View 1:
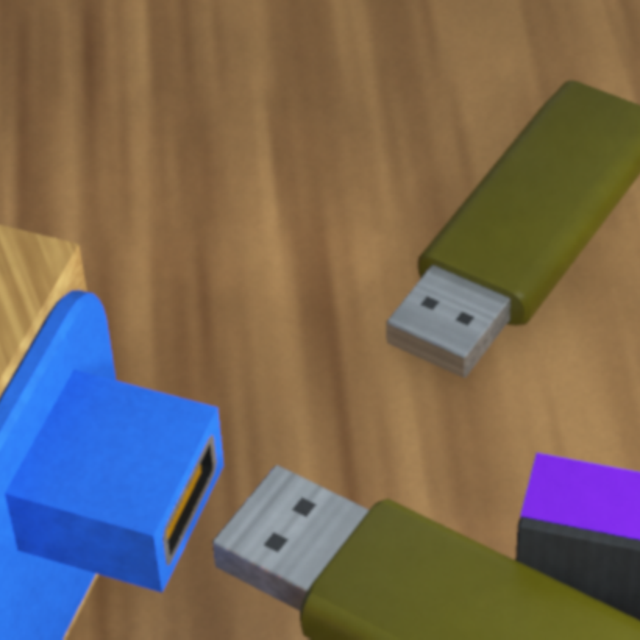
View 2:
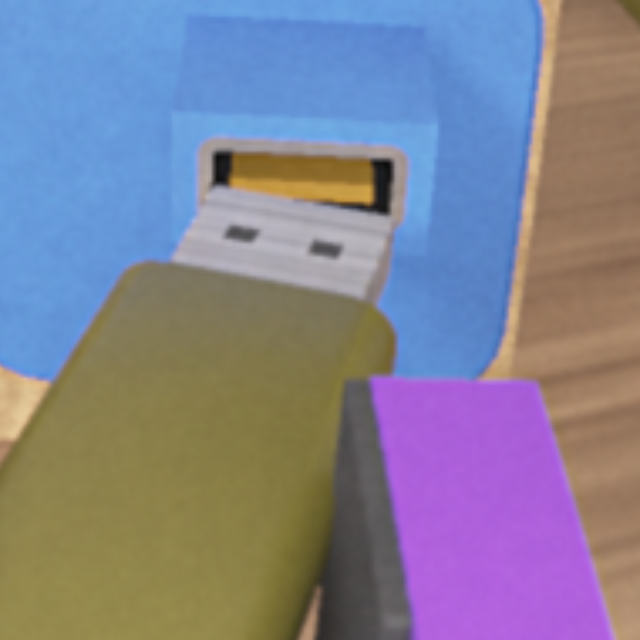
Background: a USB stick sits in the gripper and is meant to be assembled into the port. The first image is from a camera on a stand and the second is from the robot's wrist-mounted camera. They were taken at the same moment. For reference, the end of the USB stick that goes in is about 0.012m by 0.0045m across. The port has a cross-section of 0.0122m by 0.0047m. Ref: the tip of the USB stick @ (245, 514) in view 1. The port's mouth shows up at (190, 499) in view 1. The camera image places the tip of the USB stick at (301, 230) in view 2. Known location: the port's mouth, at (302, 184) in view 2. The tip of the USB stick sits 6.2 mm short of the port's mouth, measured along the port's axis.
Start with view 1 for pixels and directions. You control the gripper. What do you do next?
Tilt the USB stick's tail end 11 degrees up in the image and 8 degrees farther from the camera, pivoting on its tip. Then slide it straight in.
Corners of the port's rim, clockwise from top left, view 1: (209, 441), (213, 469), (169, 558), (165, 531)
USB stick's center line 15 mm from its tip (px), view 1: (367, 577)
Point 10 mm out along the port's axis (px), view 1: (279, 524)
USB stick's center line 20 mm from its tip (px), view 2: (218, 400)
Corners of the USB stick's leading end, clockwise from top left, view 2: (213, 183), (396, 216), (389, 277), (210, 243)
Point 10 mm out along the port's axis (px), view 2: (301, 260)
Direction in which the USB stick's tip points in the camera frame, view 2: [0.32, -0.60, 0.74]
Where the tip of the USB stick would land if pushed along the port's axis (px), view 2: (302, 184)
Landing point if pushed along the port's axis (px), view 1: (190, 499)
